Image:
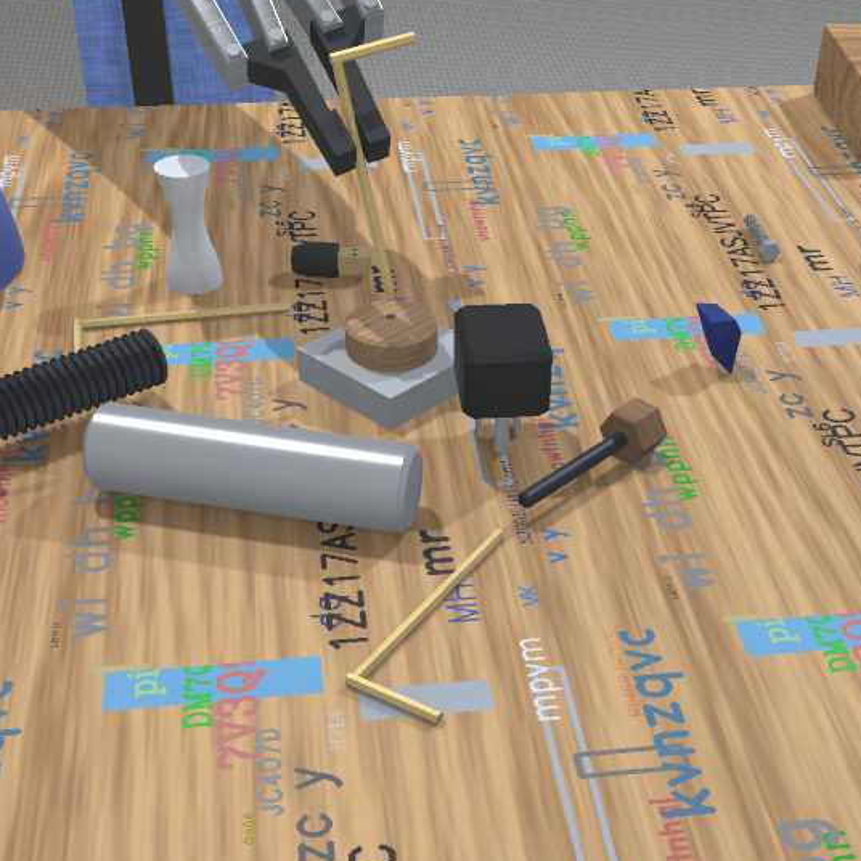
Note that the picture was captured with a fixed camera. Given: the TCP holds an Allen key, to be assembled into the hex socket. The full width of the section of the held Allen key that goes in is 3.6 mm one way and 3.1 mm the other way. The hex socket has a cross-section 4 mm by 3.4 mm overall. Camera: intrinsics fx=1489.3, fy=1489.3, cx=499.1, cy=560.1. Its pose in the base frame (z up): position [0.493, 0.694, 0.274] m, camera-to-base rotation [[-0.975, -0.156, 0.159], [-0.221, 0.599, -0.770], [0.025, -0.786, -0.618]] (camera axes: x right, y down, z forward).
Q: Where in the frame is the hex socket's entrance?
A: [390, 316]
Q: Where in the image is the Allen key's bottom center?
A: [389, 291]
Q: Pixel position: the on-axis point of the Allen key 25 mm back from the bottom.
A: [373, 219]
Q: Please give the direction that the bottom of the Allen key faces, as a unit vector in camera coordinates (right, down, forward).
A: [0.18, 0.87, 0.46]
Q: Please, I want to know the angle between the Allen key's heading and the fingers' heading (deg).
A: 42
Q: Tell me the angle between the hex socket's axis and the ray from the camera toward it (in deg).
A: 61
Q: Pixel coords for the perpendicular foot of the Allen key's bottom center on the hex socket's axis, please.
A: [390, 291]
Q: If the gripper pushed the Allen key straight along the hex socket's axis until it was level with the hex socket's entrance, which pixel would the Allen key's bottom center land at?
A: [390, 316]
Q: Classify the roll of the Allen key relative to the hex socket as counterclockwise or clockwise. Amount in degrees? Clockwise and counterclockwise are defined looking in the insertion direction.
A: Unclear from this view: somewhere between 70° clockwise and 0°. I'd look again from closer, or from another side.
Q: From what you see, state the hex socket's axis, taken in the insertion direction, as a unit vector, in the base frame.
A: [0.00, 0.00, -1.00]
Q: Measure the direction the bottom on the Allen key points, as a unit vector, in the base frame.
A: [-0.24, 0.12, -0.96]
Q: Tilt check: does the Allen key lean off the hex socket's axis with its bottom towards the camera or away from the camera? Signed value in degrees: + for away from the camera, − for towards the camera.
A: -11
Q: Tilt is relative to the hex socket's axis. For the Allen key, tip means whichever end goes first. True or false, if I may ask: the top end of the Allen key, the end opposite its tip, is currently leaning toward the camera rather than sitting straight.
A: False
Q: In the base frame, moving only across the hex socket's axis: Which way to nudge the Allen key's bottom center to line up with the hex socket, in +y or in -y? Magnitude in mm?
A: 0.1 mm +y
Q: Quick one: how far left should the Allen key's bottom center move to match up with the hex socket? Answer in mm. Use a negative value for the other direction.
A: -0.1
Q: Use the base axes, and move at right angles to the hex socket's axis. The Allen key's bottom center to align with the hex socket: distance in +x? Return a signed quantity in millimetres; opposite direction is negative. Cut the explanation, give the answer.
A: -0.1
